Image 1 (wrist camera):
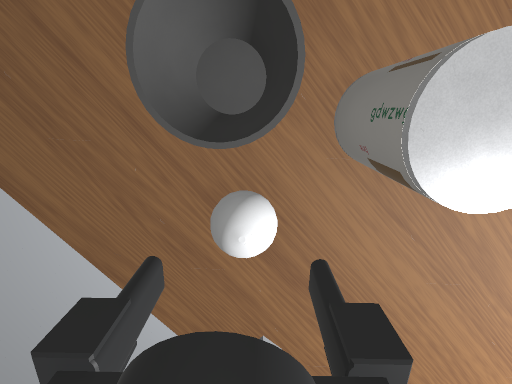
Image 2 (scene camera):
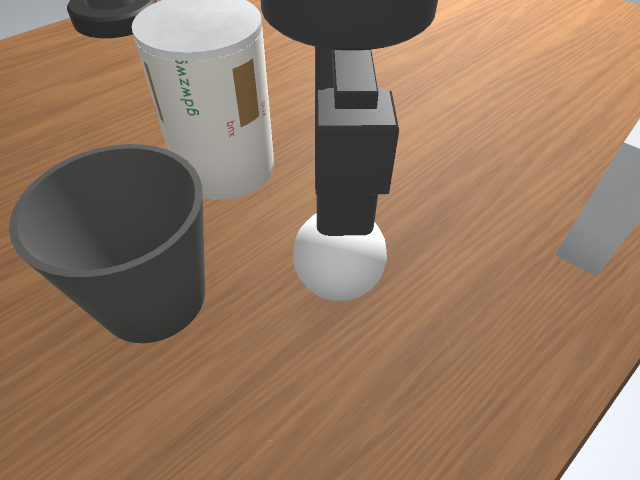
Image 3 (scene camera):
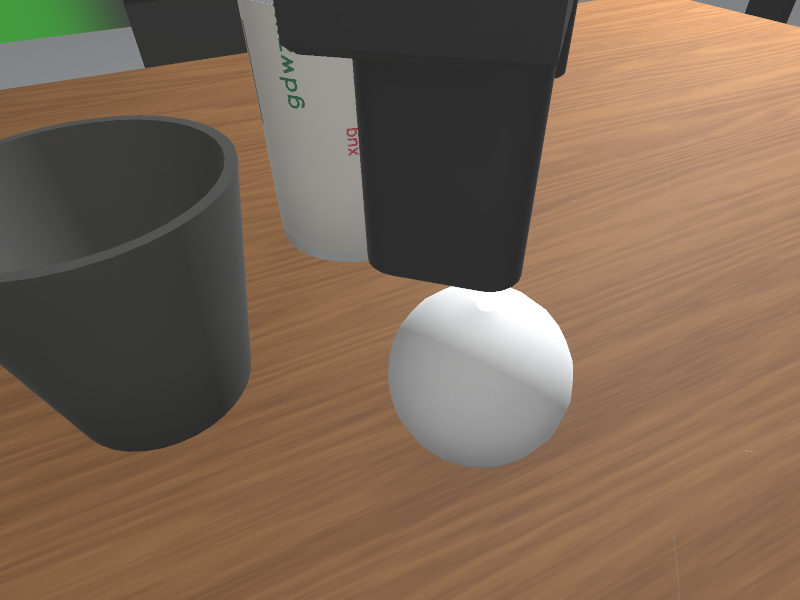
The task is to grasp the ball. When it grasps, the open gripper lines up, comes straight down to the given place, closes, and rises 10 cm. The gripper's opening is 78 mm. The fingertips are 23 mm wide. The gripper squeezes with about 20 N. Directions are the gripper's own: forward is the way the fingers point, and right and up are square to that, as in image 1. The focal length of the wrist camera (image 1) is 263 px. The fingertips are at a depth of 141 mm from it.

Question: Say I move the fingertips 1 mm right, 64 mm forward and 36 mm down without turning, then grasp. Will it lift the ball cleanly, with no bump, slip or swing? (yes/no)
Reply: no

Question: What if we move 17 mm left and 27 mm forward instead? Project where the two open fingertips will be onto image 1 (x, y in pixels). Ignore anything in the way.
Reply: (152, 248) and (275, 250)

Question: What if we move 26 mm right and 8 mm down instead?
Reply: (213, 286) and (356, 289)

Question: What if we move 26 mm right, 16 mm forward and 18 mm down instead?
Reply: (217, 283) and (344, 286)
